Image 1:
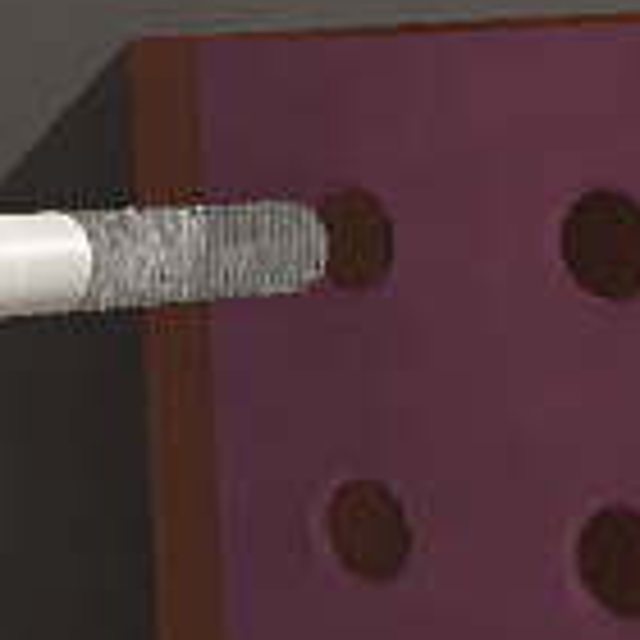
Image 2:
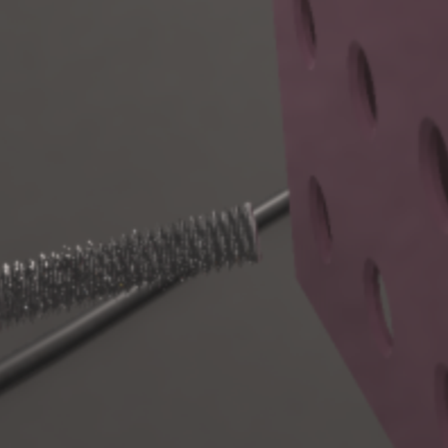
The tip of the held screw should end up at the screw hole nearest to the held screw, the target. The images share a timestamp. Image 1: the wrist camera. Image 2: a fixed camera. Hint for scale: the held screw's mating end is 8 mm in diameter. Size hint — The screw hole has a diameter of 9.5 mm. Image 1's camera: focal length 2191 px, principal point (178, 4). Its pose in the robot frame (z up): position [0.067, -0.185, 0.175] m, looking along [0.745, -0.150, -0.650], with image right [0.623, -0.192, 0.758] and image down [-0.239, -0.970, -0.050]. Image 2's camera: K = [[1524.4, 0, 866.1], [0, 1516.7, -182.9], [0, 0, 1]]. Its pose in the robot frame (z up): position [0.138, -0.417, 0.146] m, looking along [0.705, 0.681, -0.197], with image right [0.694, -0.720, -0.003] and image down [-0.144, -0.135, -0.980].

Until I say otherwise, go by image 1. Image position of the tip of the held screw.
(295, 246)

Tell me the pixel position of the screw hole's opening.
(344, 239)

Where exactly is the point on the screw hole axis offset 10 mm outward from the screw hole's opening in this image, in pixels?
(276, 250)

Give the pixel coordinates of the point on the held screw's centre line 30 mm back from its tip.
(47, 262)

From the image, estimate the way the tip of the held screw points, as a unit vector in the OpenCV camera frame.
[0.69, 0.04, 0.73]

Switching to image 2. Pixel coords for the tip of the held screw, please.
(255, 231)

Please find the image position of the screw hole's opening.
(319, 219)

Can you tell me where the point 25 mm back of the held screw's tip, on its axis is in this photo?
(31, 290)

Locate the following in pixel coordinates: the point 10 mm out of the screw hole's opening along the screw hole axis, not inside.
(237, 239)

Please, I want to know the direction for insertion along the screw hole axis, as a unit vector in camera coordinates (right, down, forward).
[0.84, -0.11, 0.53]

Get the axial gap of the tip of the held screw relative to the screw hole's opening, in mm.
7.9 mm

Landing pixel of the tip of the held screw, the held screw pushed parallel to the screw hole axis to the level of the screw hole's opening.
(319, 216)

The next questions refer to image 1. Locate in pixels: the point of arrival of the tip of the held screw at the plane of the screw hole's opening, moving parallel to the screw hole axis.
(347, 238)

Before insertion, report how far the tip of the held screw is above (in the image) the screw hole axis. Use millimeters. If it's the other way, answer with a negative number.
0.1

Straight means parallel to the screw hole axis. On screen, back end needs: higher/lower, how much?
Lower, 4°

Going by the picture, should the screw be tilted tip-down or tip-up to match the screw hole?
tip-up

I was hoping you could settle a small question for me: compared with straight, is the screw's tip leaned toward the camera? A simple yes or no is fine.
Yes

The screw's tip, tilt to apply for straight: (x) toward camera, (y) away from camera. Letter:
y

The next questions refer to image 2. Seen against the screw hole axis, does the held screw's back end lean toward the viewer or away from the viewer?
away
